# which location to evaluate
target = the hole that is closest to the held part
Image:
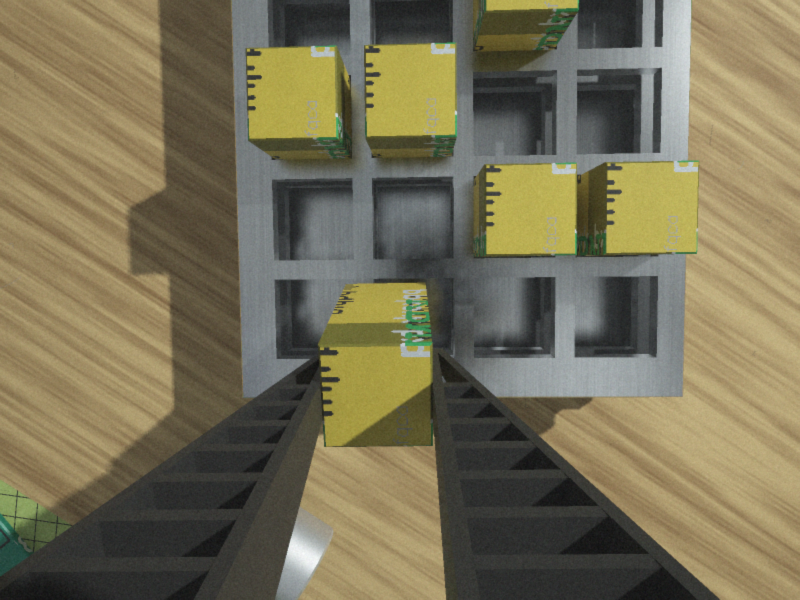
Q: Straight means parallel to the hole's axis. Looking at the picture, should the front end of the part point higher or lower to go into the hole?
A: lower
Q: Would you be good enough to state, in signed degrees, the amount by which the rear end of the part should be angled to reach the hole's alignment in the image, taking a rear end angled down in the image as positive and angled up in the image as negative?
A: -11°
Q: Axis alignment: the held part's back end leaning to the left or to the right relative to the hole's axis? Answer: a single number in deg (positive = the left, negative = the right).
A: -1
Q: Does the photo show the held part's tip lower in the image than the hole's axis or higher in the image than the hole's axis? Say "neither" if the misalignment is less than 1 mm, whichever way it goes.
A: neither
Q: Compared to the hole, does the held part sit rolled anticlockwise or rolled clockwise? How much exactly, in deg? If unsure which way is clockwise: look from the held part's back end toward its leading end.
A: 0 degrees
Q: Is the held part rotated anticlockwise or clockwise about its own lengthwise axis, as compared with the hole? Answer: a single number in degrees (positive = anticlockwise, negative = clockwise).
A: 0
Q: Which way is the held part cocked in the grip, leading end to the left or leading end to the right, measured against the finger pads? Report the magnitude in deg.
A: 0 degrees
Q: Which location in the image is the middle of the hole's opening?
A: (414, 318)
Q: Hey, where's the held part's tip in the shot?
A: (386, 320)
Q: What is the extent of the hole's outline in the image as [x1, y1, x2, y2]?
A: [373, 278, 454, 358]
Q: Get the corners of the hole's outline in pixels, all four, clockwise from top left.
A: (373, 278), (454, 278), (454, 358), (374, 358)
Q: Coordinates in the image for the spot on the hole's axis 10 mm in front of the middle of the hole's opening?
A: (413, 321)
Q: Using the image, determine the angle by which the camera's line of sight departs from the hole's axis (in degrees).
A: 6
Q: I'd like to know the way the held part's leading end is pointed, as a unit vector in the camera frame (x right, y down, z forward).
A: [0.02, -0.26, 0.97]
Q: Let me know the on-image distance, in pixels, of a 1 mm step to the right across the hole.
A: 3.1
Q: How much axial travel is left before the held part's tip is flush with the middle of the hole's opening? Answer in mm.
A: Unclear from nearly end-on: roughly 0 to 16 mm. A side view would settle it.
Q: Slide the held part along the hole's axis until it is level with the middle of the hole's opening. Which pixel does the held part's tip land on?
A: (387, 319)
